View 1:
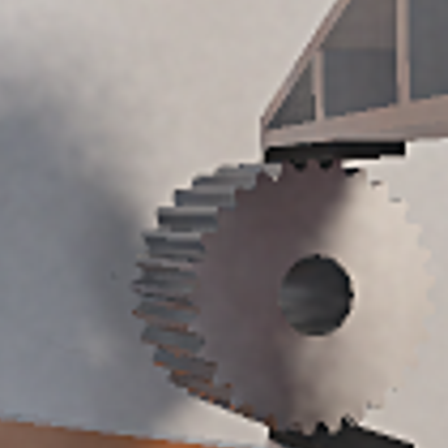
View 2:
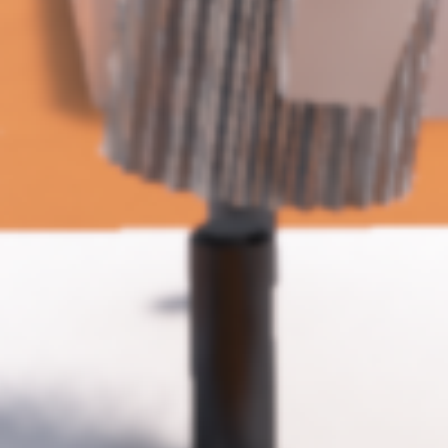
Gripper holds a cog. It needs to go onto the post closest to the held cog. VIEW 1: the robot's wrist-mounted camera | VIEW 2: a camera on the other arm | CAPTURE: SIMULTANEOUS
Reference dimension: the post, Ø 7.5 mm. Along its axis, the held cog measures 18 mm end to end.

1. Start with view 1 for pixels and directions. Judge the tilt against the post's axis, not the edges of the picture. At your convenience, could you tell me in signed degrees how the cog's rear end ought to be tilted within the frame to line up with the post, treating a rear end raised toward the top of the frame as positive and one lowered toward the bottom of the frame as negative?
+1.8°

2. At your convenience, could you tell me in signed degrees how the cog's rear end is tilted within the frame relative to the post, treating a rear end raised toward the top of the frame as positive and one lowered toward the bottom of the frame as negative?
-1.8°

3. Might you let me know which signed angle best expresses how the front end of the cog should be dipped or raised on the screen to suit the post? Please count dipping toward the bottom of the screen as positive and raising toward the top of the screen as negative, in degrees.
+1.8°

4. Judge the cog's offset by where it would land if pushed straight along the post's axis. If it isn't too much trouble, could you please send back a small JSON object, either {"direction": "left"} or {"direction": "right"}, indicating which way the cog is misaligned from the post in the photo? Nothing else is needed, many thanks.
{"direction": "right"}

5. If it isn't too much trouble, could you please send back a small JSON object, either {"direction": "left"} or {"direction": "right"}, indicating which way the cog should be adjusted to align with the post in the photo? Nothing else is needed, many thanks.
{"direction": "left"}

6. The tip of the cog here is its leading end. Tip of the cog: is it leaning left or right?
Left.
